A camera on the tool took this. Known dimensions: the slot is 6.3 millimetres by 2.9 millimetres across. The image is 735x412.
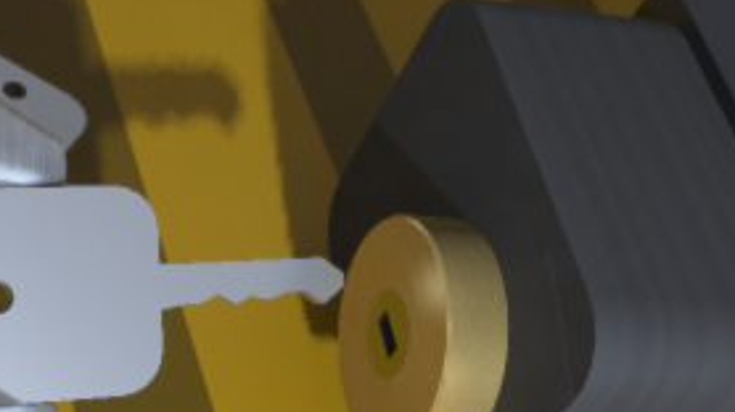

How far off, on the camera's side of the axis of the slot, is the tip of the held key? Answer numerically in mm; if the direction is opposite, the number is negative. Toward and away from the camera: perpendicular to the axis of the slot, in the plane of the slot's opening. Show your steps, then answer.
Leading end at [338, 279], slot at [387, 334]
Gap along the axis ≈ 6.2 mm
Pushed straight in, it lands at [381, 282]
Its miss has a component of 9.6 px away from the camera
Scale that way ≈ 3.48 px/mm
Offset = 9.6 / 3.48 = 2.8 mm
=> -2.8
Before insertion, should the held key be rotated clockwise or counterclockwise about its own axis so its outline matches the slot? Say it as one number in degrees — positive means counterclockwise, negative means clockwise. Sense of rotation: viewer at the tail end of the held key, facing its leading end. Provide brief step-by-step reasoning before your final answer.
Across its leading end, its midline runs from [338, 272] to [338, 286]
Matched to the slot, that would run from [336, 274] to [340, 285]
So it's rolled about 37° clockwise
=> 37
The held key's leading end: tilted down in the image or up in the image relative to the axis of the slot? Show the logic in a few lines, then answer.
Leading end at [338, 279]
30 mm back along its center line: [123, 290]
If it were straight, that would be at [120, 268]
The difference has a component of 22.5 px down in the image
At about 8.01 px/mm, that's 22.5 / 8.01 = 2.8 mm
Its tail end leans asin(2.8 / 30) = 5° that way, so its leading end points up in the image
=> Up
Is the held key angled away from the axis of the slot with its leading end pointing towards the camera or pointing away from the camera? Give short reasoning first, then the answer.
Leading end at [338, 279]
30 mm back along its center line: [123, 290]
If it were straight, that would be at [120, 268]
The difference has a component of 3.3 px towards the camera
At about 2.16 px/mm, that's 3.3 / 2.16 = 1.5 mm
Its tail end leans asin(1.5 / 30) = 3° that way, so its leading end points away from the camera
=> Away
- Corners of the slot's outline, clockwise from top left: [386, 308], [397, 348], [388, 360], [377, 321]
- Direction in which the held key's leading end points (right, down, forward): [0.94, -0.07, 0.34]
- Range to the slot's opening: 17.5 cm
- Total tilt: 6 deg
